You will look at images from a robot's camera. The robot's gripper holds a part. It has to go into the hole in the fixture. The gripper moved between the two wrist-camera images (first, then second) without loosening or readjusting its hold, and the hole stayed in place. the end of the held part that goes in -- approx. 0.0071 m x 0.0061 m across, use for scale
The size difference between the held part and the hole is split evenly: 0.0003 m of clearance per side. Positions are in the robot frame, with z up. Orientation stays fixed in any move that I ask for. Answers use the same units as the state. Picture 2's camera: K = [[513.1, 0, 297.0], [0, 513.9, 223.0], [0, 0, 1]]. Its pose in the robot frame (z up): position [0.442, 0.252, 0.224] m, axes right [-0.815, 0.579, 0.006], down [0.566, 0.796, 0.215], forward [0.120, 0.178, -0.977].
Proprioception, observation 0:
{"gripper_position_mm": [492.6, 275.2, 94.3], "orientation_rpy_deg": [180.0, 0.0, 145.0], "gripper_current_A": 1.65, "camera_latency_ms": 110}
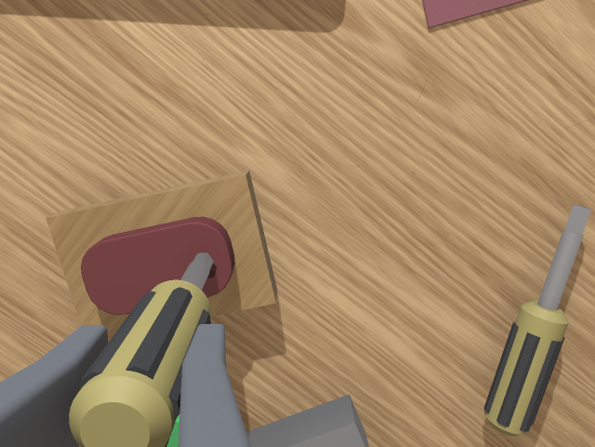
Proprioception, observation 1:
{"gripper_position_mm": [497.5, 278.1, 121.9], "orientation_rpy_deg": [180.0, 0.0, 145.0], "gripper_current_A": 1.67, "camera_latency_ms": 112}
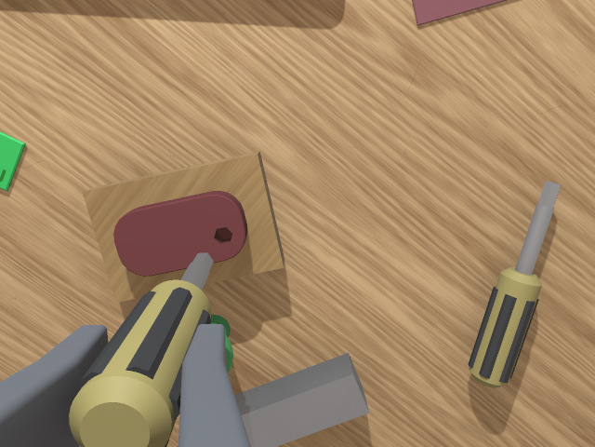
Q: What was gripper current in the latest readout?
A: 1.67 A
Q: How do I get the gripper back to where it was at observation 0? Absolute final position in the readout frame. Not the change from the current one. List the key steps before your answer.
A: Now at [497.5, 278.1, 121.9]
Move by [-4.9, -2.9, -27.6]
x: 497.5 - 4.9 = 492.6
y: 278.1 - 2.9 = 275.2
z: 121.9 - 27.6 = 94.3
Final answer: [492.6, 275.2, 94.3]
